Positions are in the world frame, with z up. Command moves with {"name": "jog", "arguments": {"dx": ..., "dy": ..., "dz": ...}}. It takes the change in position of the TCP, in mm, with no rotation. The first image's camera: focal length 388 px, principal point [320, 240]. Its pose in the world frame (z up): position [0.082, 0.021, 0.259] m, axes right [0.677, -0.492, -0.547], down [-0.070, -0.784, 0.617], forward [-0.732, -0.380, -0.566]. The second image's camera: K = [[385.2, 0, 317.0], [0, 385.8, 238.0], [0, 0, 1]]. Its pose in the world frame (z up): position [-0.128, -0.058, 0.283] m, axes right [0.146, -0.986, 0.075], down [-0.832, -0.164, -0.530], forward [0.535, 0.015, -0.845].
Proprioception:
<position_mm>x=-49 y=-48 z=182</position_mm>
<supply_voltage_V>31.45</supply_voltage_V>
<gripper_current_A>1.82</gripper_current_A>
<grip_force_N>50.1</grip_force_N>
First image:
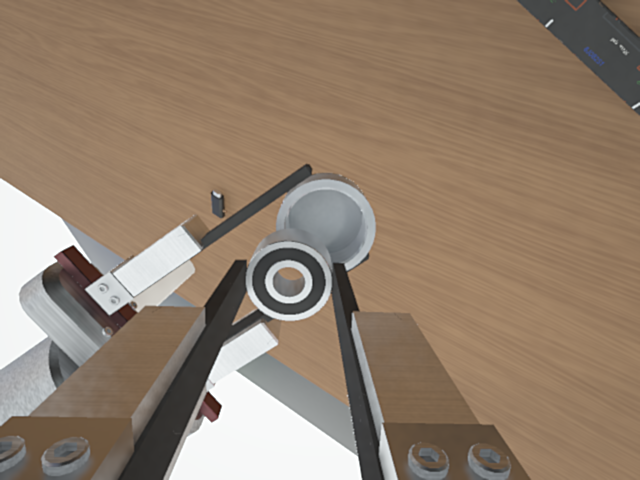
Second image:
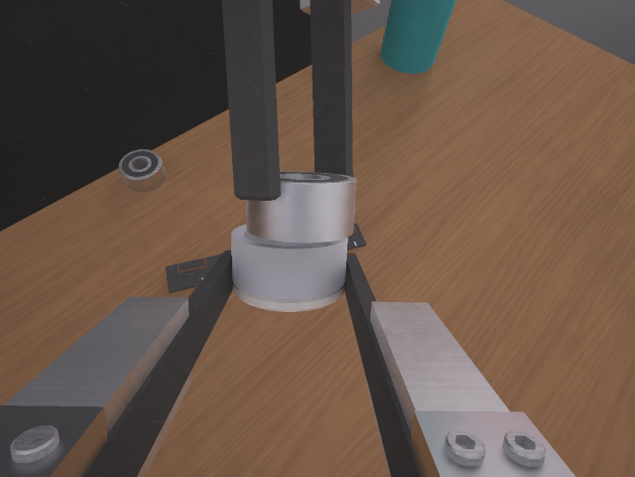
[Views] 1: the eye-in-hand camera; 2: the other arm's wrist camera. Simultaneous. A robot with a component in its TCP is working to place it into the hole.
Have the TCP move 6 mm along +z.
{"name": "jog", "arguments": {"dx": 0, "dy": 0, "dz": 6}}
